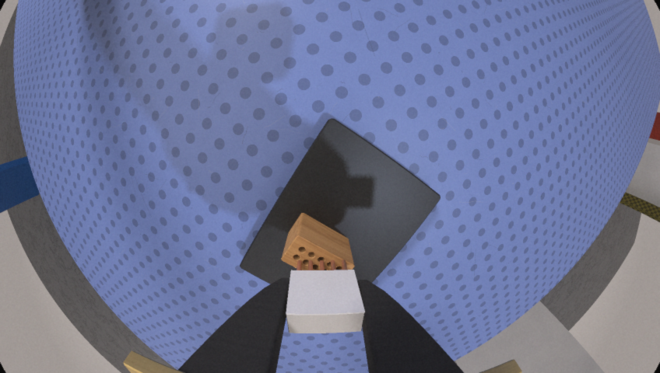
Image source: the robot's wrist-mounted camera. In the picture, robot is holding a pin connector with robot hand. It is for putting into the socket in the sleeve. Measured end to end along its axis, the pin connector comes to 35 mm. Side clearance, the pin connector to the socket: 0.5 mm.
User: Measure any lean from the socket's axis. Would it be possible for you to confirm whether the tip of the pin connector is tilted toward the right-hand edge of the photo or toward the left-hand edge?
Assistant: It is tilted toward the left-hand edge.
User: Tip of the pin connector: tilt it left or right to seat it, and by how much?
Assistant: Right by 2°
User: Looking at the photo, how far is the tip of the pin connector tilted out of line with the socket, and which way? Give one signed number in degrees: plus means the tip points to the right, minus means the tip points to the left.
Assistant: -2°
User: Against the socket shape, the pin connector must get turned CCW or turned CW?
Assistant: CW
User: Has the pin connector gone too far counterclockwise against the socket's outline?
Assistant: Yes
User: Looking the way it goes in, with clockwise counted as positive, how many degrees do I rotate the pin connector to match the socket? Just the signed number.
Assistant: +32
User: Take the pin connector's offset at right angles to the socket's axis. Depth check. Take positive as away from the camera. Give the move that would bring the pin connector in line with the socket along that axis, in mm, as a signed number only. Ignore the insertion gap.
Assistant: -1.0
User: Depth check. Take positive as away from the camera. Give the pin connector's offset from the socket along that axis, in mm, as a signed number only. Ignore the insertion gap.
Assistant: +1.0
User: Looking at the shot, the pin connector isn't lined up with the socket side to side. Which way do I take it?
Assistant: Left
